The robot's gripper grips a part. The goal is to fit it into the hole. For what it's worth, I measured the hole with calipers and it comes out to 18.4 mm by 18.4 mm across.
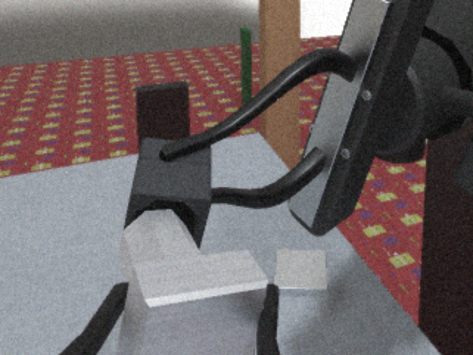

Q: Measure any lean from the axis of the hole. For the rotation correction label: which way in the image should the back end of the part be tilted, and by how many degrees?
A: Left, 17°
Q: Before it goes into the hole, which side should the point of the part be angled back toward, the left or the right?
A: It should be angled back toward the right.
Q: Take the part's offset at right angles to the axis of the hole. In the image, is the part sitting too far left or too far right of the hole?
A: Left
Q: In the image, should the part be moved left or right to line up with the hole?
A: Right
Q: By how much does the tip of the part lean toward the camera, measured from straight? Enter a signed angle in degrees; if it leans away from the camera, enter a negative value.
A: -17°
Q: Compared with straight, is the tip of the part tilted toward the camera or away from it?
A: The tip is tilted 17° away from the camera.
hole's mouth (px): x=165, y=227
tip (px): x=152, y=240
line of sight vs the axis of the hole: 46 degrees
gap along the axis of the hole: 5.0 mm
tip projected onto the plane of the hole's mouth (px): x=154, y=227
